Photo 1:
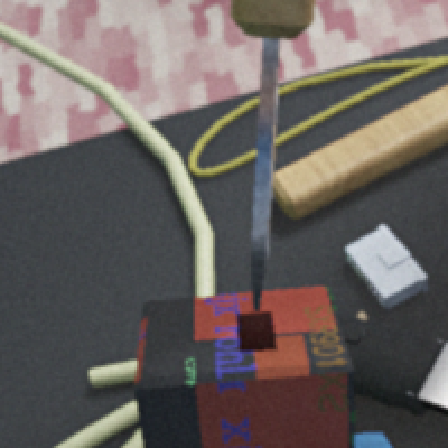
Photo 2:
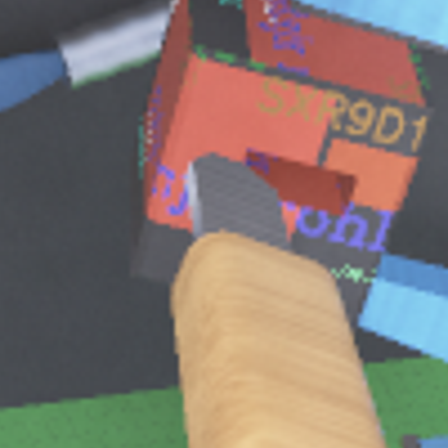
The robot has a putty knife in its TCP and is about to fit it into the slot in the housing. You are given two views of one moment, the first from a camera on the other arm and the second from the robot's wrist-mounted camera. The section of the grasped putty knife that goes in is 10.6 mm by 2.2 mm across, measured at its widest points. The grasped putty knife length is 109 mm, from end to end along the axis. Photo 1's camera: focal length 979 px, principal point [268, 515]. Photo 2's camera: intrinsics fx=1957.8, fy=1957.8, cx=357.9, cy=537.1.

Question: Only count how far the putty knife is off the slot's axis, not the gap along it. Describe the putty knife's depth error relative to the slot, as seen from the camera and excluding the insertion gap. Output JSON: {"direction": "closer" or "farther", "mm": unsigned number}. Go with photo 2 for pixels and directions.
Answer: {"direction": "closer", "mm": 4}
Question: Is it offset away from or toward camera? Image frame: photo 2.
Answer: Toward
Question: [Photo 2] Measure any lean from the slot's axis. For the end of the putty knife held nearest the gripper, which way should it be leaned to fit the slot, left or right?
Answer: left
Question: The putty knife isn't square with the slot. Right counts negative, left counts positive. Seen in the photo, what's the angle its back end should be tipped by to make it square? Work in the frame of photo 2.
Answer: 2°
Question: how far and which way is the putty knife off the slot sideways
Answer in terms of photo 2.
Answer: 8 mm left
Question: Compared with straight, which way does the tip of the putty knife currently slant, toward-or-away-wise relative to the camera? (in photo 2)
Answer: Away from the camera
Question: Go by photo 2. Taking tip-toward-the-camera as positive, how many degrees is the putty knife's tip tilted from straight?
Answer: -6 degrees
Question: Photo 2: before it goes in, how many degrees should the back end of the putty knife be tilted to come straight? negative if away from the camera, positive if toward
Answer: -6°
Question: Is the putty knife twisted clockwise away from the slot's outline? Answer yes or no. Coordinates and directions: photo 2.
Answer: Yes
